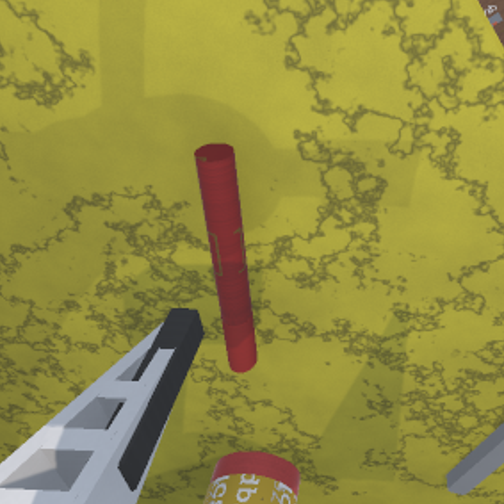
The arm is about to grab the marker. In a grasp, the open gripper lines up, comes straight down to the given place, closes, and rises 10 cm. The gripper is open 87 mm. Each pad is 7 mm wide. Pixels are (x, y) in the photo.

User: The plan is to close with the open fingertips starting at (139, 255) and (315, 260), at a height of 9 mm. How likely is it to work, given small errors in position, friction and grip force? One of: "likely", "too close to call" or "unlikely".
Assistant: too close to call
